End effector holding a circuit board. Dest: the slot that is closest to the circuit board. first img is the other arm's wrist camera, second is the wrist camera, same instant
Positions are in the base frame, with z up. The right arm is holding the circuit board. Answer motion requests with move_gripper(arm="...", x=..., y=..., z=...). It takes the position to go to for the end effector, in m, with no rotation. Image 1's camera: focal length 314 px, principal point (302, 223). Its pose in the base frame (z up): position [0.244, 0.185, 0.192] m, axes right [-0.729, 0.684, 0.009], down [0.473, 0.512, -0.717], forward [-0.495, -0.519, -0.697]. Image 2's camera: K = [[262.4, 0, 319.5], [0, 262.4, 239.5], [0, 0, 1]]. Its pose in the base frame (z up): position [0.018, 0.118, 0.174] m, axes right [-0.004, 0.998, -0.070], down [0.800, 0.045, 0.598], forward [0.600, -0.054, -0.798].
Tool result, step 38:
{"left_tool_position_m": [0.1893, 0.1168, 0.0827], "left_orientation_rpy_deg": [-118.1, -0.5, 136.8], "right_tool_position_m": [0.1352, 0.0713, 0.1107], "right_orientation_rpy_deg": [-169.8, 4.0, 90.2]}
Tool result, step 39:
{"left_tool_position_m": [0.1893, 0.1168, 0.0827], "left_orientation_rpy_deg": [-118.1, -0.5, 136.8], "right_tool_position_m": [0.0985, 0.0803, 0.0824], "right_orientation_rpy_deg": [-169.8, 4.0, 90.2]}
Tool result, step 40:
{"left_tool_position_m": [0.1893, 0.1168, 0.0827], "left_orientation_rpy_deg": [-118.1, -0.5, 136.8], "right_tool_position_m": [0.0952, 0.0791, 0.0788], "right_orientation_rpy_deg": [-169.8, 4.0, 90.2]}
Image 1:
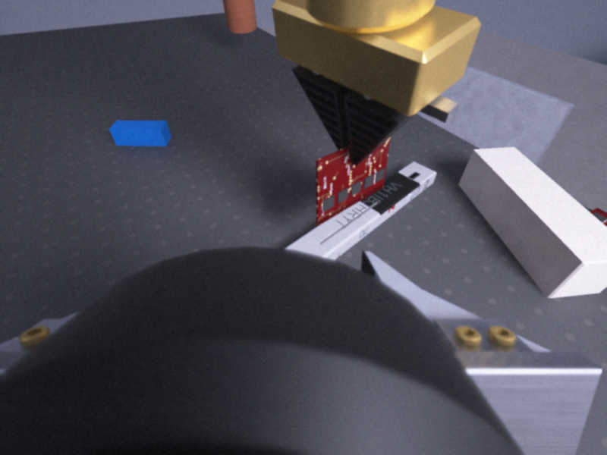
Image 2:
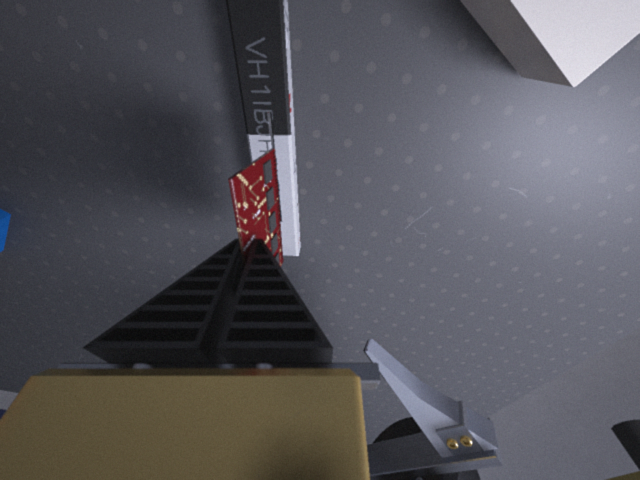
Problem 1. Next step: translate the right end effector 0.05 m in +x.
move_gripper(arm="right", x=0.1452, y=0.0791, z=0.0788)

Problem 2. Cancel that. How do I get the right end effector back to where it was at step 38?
move_gripper(arm="right", x=0.1352, y=0.0713, z=0.1107)

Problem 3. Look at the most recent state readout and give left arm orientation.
[-118.1, -0.5, 136.8]
